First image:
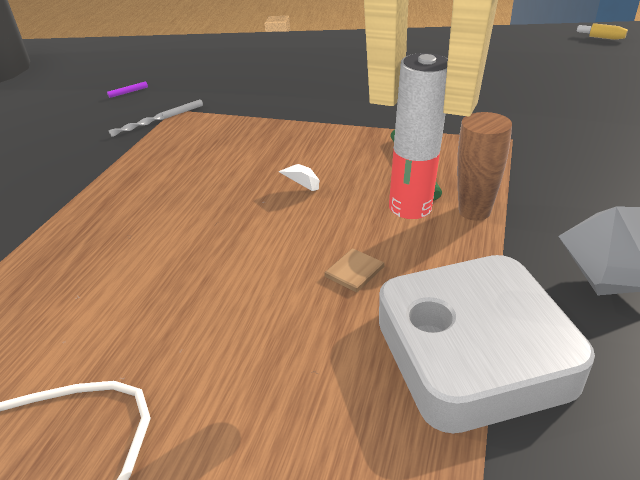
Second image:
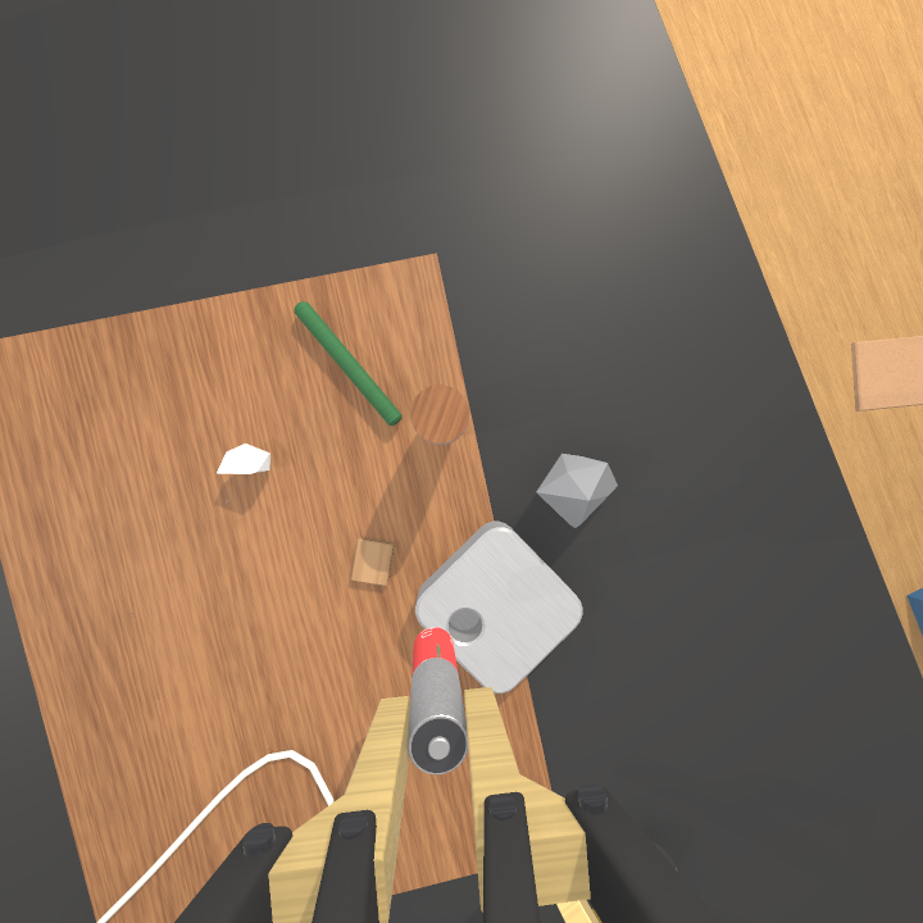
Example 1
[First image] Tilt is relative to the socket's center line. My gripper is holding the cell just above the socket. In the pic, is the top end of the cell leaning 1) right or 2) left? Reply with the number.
1

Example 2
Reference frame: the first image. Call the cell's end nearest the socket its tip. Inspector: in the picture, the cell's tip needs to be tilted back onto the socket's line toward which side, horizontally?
Right

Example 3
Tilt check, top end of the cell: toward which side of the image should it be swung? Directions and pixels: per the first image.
Left

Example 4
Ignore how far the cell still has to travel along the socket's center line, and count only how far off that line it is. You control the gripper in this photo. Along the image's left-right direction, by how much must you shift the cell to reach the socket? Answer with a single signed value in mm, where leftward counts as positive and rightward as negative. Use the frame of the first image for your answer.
-9.5 mm

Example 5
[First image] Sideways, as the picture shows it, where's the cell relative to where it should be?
Too far left

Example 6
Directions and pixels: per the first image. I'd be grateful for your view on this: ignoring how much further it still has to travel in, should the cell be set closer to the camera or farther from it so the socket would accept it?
closer
